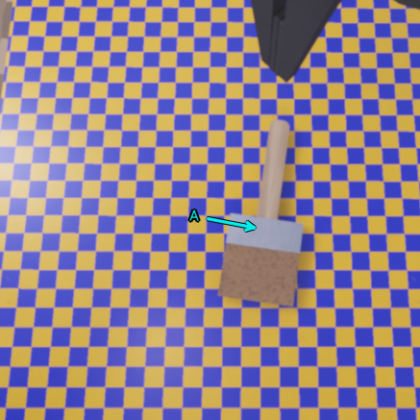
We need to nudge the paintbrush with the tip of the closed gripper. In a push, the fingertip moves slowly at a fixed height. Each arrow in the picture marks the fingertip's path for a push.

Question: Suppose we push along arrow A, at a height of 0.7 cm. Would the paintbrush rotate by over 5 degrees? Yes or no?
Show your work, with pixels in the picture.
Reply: The push goes from [207, 218] to [253, 227].
In the picture, it goes mostly right.
The center of mass is at [265, 229].
The push's line passes through the center of mass.
Pushing right, through the center of mass, slides it with almost no turn.
Answer: No
